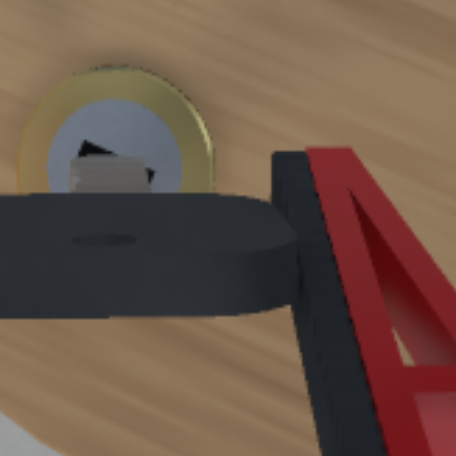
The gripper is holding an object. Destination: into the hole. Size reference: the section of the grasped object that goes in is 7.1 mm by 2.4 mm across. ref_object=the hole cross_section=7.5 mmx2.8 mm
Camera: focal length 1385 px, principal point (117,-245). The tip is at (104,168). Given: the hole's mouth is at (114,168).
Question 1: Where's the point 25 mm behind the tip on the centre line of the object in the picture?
(104,212)

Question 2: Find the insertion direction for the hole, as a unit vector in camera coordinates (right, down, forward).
[0.10, 0.20, 0.98]

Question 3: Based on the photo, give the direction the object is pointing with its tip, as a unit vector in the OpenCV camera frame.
[-0.01, 0.16, 0.99]

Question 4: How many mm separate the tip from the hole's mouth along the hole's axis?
Hard to tell when looking along the axis: roughly 4 to 19 mm. A look from the side would settle it.

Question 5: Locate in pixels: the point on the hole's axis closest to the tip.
(106,175)

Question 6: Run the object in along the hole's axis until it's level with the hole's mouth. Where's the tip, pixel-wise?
(111,161)

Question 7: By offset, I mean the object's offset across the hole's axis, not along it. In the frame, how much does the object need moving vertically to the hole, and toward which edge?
0.7 mm, toward the bottom edge

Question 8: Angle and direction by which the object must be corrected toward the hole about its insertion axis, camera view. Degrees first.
23° clockwise

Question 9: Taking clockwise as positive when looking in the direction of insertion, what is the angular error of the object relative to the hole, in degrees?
-23°

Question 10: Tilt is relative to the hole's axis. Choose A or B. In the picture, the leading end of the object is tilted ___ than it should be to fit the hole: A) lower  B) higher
B

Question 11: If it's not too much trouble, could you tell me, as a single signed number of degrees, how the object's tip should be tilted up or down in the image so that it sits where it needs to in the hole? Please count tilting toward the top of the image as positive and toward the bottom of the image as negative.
-2°

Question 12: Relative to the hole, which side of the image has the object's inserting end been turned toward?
Left

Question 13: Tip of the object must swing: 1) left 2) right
2
